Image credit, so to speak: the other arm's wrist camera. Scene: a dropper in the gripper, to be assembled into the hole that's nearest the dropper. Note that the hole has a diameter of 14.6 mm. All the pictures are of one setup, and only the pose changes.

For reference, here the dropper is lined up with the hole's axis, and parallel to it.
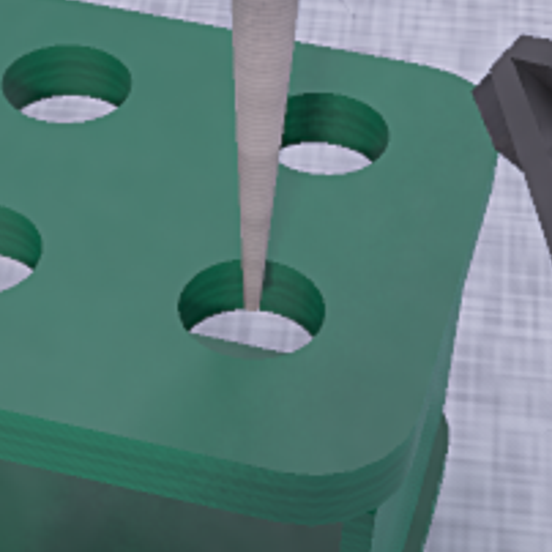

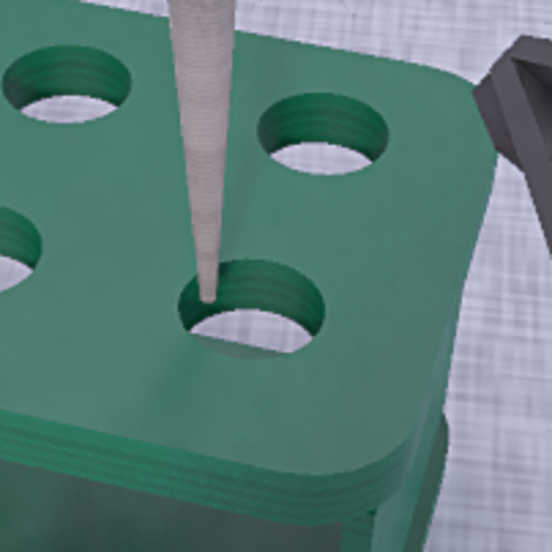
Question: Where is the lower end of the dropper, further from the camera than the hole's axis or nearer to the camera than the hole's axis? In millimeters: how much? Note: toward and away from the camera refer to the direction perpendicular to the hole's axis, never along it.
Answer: Nearer, 1 mm

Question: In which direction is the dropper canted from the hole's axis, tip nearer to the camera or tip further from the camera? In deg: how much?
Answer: Further, 2°

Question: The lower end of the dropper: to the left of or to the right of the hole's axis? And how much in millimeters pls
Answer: Left, 4 mm

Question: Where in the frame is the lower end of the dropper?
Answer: (208, 297)

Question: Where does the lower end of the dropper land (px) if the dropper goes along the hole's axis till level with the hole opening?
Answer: (207, 312)

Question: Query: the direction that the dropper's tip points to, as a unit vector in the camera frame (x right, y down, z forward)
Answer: [0.00, 0.62, 0.78]

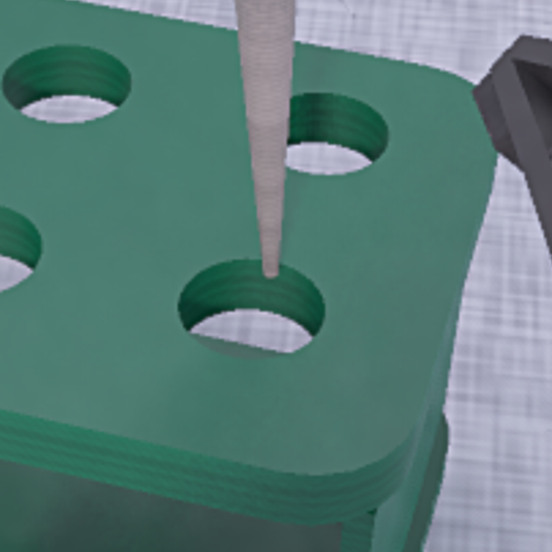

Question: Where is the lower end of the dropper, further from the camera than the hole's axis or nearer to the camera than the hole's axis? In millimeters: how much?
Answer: Further, 4 mm

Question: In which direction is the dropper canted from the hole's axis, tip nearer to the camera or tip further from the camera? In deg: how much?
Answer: Further, 2°

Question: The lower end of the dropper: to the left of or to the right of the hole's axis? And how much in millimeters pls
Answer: Right, 2 mm

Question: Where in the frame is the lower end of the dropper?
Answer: (270, 272)

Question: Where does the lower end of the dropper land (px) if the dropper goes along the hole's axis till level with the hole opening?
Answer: (270, 278)

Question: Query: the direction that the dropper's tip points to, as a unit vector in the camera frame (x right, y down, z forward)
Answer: [0.02, 0.64, 0.77]
